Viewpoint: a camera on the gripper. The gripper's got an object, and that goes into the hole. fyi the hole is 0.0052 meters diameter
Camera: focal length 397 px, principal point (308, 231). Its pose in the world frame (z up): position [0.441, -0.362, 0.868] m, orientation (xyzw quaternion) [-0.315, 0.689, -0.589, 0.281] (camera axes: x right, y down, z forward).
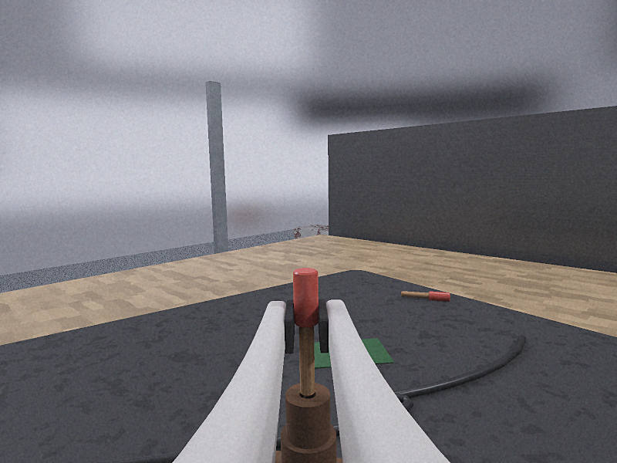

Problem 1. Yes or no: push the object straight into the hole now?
Yes. It's lined up and straight, so push it straight in.

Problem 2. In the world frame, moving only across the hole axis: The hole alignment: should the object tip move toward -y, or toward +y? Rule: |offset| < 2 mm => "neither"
neither

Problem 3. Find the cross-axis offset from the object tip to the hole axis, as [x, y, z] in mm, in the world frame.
[0.0, -0.1, 0.0]

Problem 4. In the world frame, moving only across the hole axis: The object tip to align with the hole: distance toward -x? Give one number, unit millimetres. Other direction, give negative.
0.0

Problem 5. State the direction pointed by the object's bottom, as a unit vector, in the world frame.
[0.00, 0.00, -1.00]

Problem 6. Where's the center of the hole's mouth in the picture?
(307, 394)

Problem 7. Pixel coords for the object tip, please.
(307, 393)

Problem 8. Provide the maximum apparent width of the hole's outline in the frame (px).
15 px

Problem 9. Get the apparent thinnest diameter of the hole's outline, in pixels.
8 px

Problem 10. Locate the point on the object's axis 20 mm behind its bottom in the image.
(306, 337)

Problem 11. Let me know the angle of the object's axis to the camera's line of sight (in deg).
59 degrees

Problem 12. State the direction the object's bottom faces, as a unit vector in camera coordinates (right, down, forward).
[0.02, 0.99, 0.15]

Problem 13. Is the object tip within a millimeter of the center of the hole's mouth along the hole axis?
yes

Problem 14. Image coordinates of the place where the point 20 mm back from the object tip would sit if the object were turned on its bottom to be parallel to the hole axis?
(306, 337)

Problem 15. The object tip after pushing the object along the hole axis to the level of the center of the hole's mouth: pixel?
(307, 394)

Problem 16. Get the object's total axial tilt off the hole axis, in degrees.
0 degrees
